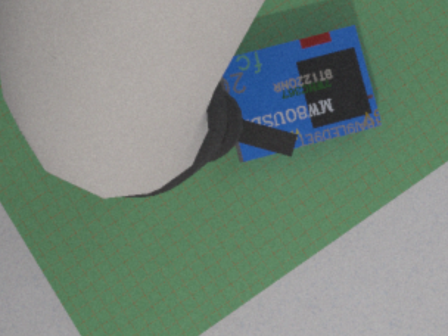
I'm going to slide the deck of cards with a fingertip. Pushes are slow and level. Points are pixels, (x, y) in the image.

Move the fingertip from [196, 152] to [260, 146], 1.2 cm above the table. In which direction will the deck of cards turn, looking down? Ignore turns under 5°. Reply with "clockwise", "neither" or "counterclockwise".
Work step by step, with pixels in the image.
In the image, it goes mostly right.
The center of mass is at [298, 93].
The push's line passes below the center of mass.
Pushing right, below the center of mass, turns it counterclockwise.
Answer: counterclockwise
